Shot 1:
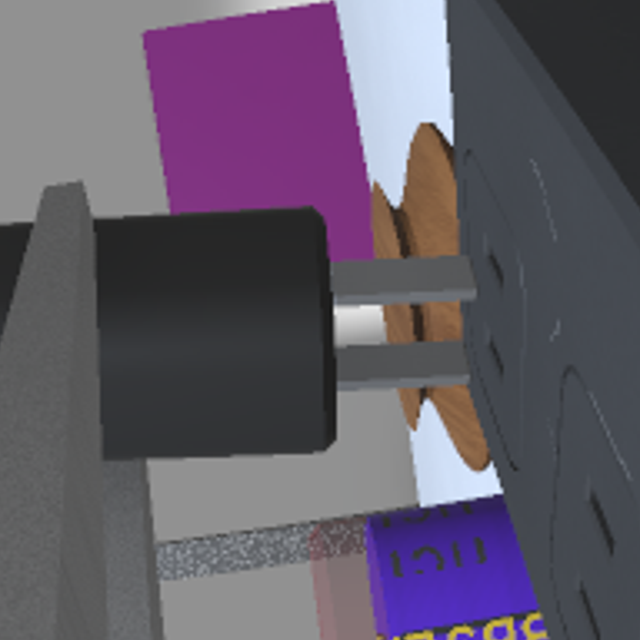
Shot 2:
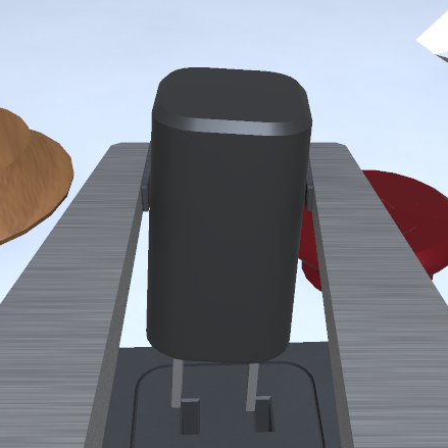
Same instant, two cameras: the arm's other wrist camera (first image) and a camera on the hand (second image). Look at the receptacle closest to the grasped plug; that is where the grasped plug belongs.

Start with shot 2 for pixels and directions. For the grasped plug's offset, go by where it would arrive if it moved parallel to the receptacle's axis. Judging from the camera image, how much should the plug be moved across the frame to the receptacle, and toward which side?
2.2 mm toward the right
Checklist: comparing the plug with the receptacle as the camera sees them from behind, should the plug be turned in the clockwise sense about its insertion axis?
No
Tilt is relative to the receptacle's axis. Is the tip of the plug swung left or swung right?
It's swung left.
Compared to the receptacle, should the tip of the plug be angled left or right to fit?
Right.
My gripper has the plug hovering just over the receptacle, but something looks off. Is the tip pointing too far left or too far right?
Too far left.
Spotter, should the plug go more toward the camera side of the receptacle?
Yes
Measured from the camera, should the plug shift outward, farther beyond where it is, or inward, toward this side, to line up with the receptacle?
Inward
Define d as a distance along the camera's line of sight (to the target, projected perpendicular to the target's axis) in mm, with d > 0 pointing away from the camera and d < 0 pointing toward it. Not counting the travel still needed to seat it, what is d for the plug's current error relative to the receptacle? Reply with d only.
1.6
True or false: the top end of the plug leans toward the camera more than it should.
False
